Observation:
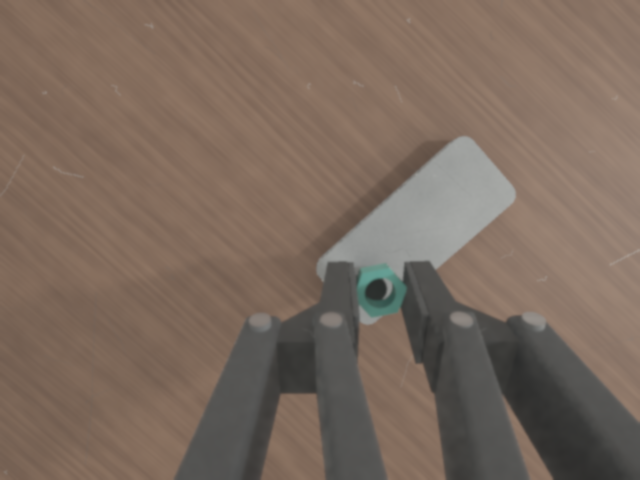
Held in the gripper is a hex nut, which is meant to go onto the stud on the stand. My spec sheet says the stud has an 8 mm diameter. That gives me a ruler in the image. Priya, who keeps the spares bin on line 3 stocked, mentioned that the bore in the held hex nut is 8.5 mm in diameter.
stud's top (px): (374, 289)
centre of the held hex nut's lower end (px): (377, 286)
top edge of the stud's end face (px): (374, 276)
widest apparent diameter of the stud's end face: 27 px
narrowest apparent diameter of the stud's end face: 26 px
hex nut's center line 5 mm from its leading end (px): (379, 291)
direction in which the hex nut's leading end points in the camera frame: [0.02, -0.17, 0.99]
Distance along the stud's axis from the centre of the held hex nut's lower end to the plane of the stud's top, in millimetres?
Unclear from nearly end-on: probably 0 to 6 mm. A look from the side would settle it.
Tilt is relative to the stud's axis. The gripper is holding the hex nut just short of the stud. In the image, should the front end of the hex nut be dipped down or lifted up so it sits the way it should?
down
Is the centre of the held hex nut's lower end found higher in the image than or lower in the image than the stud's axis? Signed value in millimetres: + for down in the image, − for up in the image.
-1.0
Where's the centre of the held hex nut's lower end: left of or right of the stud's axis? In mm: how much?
right, 0.7 mm
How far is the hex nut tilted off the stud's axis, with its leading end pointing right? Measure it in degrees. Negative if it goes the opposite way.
0.2
